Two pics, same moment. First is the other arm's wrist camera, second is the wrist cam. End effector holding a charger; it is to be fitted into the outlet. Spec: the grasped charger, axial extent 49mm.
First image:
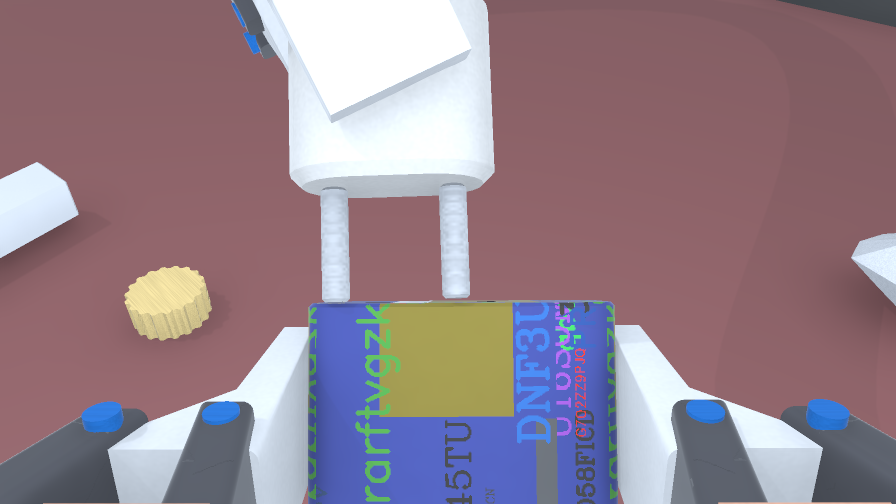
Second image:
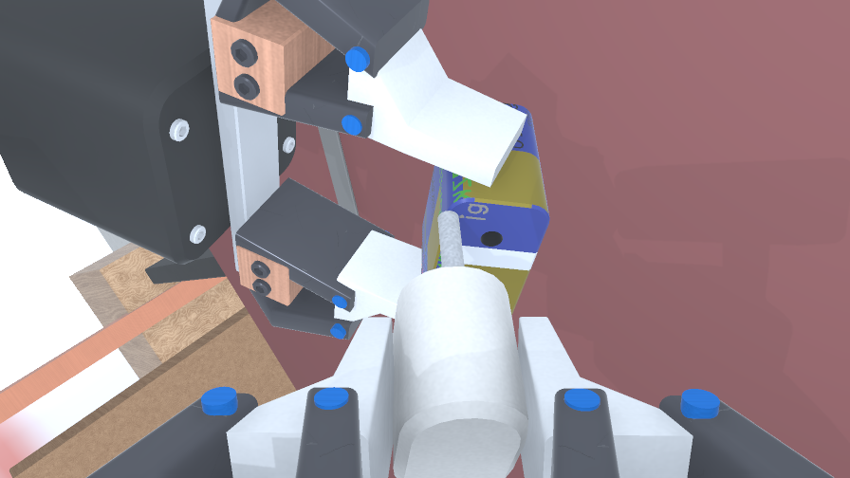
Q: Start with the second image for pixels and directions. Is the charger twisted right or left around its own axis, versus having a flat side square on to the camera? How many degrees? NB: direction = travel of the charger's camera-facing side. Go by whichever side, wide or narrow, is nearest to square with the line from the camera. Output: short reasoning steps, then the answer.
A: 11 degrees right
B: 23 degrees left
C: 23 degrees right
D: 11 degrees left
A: Across its leading end, its midline runs from (432, 248) to (451, 249)
Square to the camera, that would run from (432, 249) to (451, 247)
So it's rolled about 11° right
So: A
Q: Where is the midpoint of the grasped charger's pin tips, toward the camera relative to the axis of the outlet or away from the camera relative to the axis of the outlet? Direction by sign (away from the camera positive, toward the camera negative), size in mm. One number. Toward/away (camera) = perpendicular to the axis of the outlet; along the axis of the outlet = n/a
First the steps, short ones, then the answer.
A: The second image: leading end at (441, 248), outlet at (482, 267)
The first image: leading end at (396, 300), outlet at (433, 301)
Let g be the gap along the axis, d the offset away from the second image's camera, and s the offset to the right in the second image
s ≈ -8.8 mm
In the second image it looks -4.7 mm out along the axis: 0.76 g + 0.65 d + 0.03 s = -4.7
In the first image it looks -5.8 mm across the axis (right is positive): 0.99 d - 0.17 s = -5.8
Solving: g = 0.5 mm, d = -7.4 mm
So: -7.4
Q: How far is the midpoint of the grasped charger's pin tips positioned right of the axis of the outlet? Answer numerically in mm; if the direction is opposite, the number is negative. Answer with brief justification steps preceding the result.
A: Leading end at (441, 248), outlet at (482, 267)
Gap along the axis ≈ 0.5 mm
Pushed straight in, it lands at (441, 246)
Its miss has a component of 39.8 px left
Scale that way ≈ 4.51 px/mm
Offset = 39.8 / 4.51 = 8.8 mm
So: -8.8
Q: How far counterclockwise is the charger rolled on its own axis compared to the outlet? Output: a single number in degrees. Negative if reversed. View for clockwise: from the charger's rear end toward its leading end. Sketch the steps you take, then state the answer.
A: Across its leading end, its midline runs from (432, 248) to (451, 249)
Matched to the outlet, that would run from (432, 247) to (451, 249)
So it's rolled about 1° counterclockwise
So: 1
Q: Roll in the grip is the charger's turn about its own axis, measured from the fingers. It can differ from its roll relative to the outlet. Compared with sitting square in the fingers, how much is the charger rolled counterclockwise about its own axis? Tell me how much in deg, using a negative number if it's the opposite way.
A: -9
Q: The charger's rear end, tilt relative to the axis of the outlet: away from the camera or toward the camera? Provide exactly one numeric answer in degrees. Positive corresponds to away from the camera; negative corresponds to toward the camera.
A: -1
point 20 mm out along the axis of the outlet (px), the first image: (432, 187)
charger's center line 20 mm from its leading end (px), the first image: (393, 175)
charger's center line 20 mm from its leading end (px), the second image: (448, 322)
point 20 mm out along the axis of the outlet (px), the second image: (487, 341)
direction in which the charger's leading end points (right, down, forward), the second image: [-0.04, -0.72, 0.70]
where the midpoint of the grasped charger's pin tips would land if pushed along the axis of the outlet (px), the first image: (396, 303)
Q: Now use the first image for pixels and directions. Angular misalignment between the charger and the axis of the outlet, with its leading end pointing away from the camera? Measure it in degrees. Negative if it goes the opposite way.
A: -3
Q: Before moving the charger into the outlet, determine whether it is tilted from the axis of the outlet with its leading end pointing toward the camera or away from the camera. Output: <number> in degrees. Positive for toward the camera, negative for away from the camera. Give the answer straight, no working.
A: 3
